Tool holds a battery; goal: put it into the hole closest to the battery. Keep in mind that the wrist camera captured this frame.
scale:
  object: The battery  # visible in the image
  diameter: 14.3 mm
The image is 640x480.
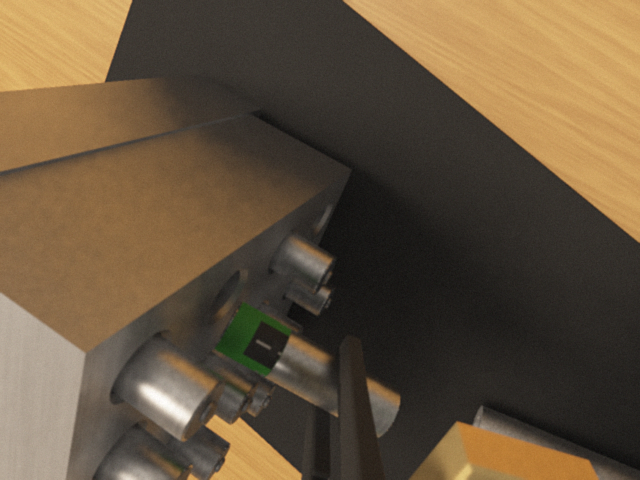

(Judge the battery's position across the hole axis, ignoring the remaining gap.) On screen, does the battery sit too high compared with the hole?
No
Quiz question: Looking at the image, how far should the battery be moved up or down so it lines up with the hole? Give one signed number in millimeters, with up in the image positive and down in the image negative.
+6.3 mm
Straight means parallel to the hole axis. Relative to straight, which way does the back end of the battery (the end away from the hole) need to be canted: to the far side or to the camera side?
Camera side
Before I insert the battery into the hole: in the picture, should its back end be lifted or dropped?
Dropped
